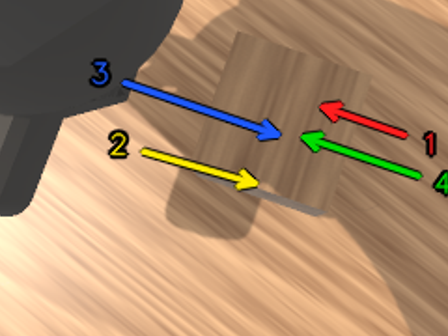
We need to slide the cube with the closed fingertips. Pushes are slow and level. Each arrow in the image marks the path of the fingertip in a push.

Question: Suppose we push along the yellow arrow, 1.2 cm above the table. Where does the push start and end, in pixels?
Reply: From [143, 151] to [254, 183]

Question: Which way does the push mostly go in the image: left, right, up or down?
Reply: right

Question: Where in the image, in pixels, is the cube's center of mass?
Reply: [278, 129]

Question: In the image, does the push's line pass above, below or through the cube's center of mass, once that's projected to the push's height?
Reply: Below it

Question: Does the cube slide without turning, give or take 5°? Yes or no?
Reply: No
